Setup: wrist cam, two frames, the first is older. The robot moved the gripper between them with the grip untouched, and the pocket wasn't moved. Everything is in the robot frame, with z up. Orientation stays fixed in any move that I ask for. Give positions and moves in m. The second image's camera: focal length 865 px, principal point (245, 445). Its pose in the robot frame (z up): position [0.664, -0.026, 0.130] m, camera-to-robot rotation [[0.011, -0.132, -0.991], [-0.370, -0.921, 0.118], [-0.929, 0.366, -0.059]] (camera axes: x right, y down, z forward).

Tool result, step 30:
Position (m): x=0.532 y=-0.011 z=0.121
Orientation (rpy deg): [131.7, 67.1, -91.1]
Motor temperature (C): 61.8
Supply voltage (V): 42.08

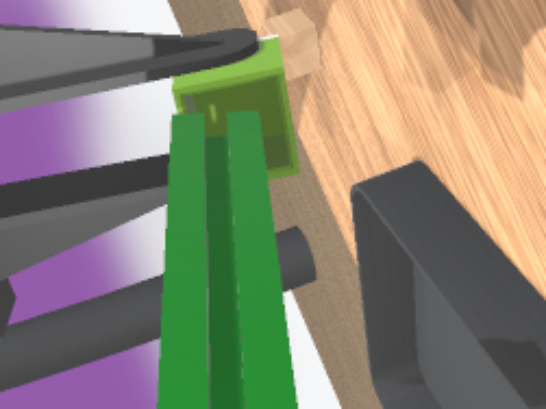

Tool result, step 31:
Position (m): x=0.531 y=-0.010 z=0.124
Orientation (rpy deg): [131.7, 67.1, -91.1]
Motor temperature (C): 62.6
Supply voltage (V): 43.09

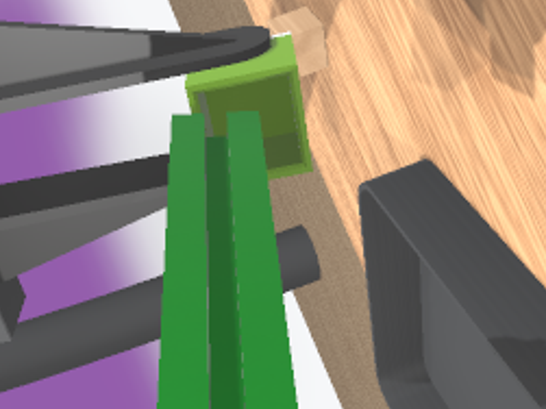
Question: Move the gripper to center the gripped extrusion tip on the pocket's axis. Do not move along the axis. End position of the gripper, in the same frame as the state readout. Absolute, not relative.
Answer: x=0.535 y=-0.010 z=0.115
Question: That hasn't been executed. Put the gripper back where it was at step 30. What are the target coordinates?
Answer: x=0.532 y=-0.011 z=0.121
